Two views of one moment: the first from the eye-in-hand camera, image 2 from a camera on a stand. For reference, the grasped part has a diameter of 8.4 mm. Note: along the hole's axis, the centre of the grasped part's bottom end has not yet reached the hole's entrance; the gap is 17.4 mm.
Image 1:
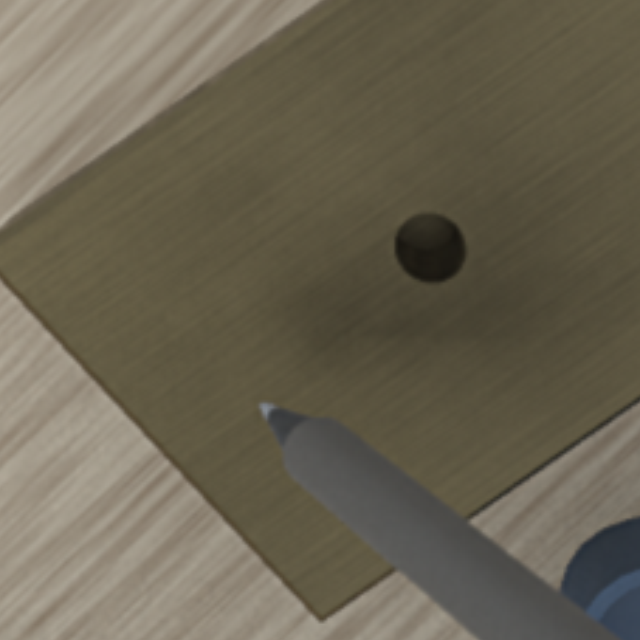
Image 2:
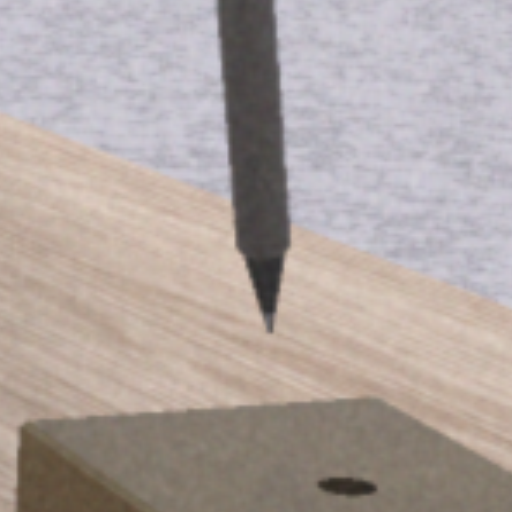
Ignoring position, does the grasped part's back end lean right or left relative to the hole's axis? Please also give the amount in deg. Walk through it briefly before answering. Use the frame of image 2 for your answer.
Leading end at (270, 331)
50 mm back along its center line: (249, 58)
If it were straight, that would be at (292, 13)
The difference has a component of 36.7 px left
At about 6.85 px/mm, that's 36.7 / 6.85 = 5.4 mm
Its back end leans asin(5.4 / 50) = 6° that way, so its leading end points right
So: Left, 6°

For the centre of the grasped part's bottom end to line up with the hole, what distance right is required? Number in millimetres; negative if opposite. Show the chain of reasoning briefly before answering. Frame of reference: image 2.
Leading end at (270, 331), hole at (347, 486)
Gap along the axis ≈ 17.4 mm
Pushed straight in, it lands at (262, 438)
Its miss has a component of 87.8 px left
Scale that way ≈ 6.58 px/mm
Offset = 87.8 / 6.58 = 13.3 mm
So: +13.3

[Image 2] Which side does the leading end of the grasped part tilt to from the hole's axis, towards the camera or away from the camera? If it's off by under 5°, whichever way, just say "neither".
Away

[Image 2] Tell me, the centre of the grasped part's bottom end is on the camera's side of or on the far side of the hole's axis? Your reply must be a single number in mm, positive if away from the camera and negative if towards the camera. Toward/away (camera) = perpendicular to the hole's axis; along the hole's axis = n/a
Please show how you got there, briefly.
Leading end at (270, 331), hole at (347, 486)
Gap along the axis ≈ 17.4 mm
Pushed straight in, it lands at (262, 438)
Its miss has a component of 42.4 px away from the camera
Scale that way ≈ 1.86 px/mm
Offset = 42.4 / 1.86 = 22.8 mm
So: +22.8

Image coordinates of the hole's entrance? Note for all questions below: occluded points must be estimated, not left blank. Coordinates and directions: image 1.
(430, 248)

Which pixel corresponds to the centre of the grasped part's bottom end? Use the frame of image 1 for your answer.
(263, 406)

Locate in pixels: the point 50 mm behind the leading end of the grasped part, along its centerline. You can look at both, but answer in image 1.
(451, 561)

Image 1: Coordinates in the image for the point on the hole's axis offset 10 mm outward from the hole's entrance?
(434, 263)

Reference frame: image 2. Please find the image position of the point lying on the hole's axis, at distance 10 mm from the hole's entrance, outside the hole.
(352, 423)

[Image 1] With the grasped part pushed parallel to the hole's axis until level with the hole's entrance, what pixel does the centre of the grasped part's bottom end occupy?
(270, 369)

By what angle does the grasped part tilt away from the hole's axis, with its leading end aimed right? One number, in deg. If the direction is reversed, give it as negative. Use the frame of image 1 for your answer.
-23

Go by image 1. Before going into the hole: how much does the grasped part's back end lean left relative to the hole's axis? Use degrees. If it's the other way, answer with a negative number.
-23
